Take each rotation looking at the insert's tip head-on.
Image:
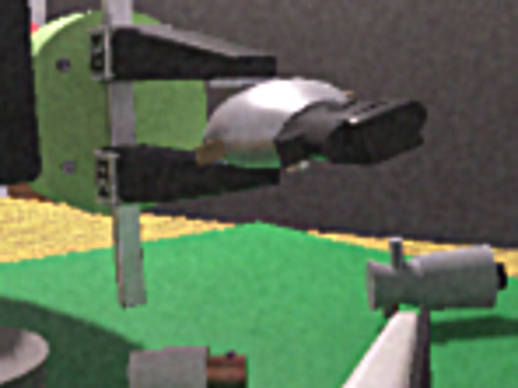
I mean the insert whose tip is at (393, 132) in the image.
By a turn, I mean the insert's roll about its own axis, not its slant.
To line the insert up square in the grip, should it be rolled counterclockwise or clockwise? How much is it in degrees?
15.7 degrees clockwise
